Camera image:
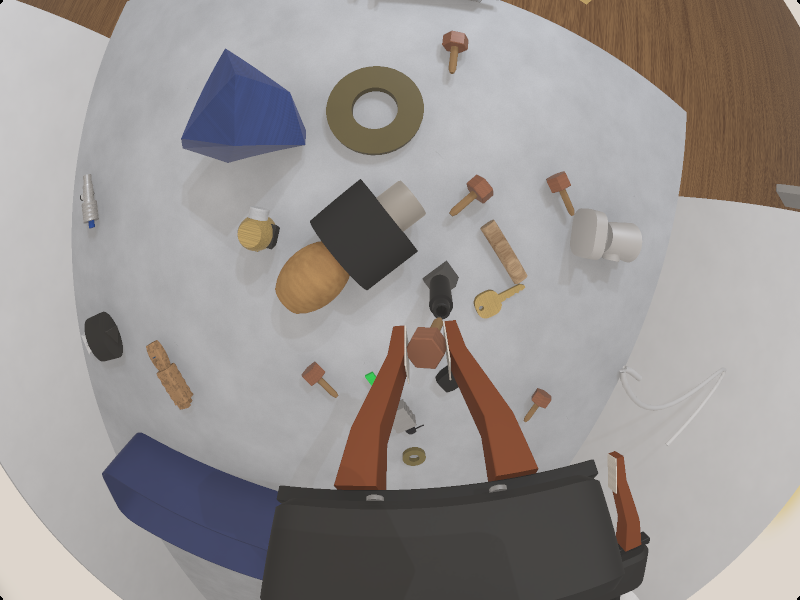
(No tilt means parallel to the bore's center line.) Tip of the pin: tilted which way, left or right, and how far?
13° to the right

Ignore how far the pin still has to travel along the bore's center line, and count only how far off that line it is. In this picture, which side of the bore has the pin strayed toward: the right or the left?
It has strayed toward the left.

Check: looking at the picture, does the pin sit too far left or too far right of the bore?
Too far left
